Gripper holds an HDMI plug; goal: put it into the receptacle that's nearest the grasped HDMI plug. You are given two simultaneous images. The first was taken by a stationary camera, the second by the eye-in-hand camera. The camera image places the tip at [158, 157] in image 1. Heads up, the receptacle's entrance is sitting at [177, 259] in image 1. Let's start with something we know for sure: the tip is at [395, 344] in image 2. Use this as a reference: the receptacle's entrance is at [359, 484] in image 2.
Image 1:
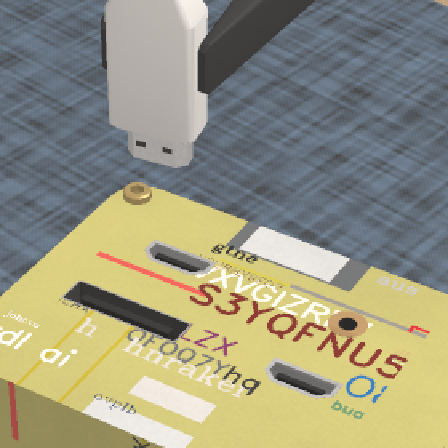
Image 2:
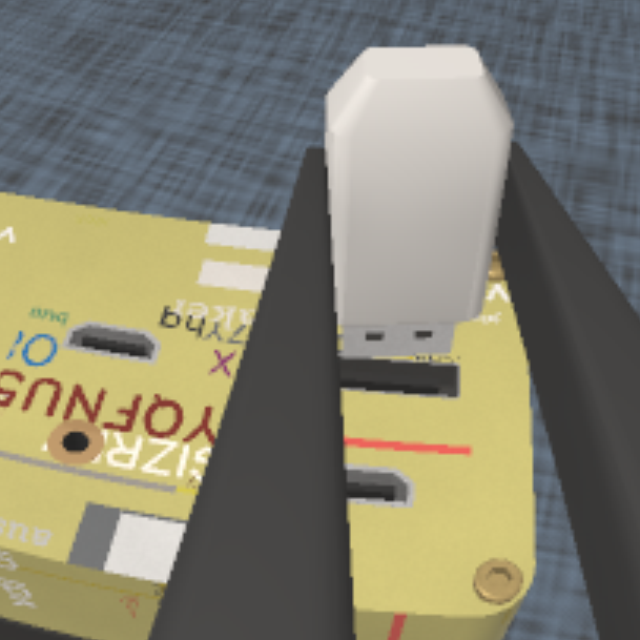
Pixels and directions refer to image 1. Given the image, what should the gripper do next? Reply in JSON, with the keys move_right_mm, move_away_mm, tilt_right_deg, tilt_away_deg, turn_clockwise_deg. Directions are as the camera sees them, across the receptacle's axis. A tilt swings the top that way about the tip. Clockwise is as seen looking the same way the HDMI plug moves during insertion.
{"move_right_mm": 4.3, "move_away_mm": 2.5, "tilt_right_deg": 1, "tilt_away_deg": 3, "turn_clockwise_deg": 8}
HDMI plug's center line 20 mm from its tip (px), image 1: [157, 80]
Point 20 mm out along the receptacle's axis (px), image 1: [178, 187]
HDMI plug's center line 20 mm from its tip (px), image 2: [407, 232]
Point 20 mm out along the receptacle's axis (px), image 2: [368, 411]
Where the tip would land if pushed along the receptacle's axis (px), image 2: [377, 462]
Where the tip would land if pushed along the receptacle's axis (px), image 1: [158, 265]
